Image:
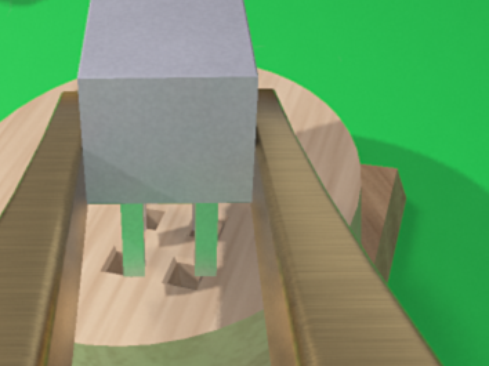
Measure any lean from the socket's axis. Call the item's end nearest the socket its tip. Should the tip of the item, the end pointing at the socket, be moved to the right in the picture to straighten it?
Yes

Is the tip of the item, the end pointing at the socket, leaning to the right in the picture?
No

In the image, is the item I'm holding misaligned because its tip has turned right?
No

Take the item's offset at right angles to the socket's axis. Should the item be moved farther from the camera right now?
Yes

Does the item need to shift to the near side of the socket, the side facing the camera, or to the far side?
far

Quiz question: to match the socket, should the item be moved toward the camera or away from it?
Away from it

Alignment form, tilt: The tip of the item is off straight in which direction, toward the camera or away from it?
The tip is off straight by 4° toward the camera.

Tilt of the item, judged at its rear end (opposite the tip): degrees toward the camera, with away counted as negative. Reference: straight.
-4°

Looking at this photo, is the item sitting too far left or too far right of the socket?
It's sitting too far left.

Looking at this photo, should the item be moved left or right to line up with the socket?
It should be moved right.

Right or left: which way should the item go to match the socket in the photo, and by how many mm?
Right, 1.4 mm

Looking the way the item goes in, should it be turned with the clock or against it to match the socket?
With it
